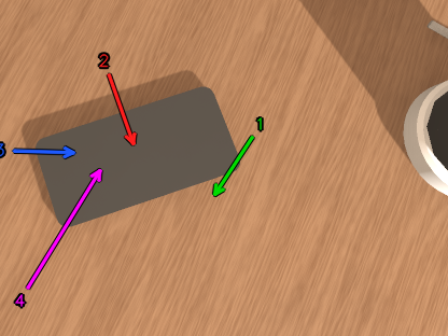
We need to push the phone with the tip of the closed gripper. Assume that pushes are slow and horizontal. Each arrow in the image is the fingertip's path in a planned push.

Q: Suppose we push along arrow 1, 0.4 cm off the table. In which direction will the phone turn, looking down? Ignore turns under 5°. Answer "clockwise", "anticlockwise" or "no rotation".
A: clockwise

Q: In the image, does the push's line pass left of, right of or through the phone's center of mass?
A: Right of it

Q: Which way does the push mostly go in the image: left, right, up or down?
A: down

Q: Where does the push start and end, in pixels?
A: From (252, 137) to (215, 194)
